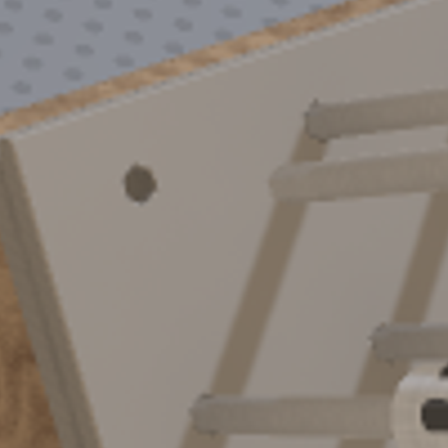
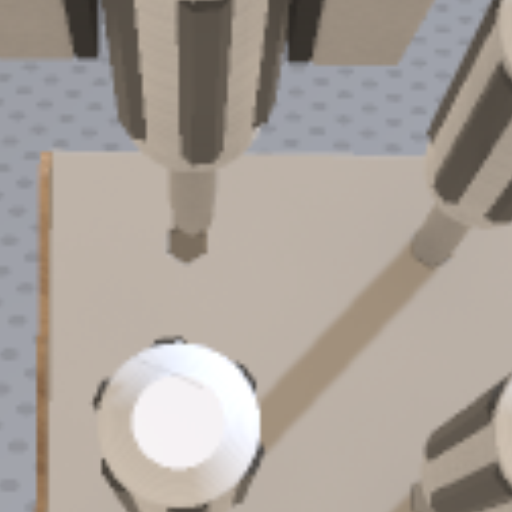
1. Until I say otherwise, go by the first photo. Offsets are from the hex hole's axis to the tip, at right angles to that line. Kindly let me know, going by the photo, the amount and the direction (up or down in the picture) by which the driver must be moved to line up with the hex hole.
Up, 2 mm

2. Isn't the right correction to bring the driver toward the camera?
Yes
